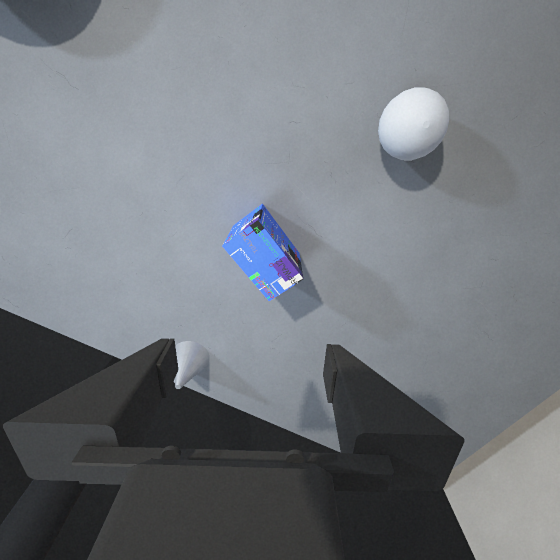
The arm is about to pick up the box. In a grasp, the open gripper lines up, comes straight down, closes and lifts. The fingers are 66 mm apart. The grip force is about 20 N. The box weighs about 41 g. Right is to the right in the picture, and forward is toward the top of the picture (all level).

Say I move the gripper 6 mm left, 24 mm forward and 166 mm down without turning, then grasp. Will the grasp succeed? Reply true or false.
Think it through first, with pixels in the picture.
Open fingertips: (224, 214) and (296, 217)
Their height above the table: 34 mm
Way in: clear.
The fingers overlap it by 32 mm from their tips.
They meet a corner or a slope.
That's too steep for friction to hold.
Answer: false

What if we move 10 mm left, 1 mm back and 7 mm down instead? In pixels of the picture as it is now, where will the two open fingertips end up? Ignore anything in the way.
(160, 345) and (301, 350)

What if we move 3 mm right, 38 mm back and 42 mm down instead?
(211, 359) and (316, 362)
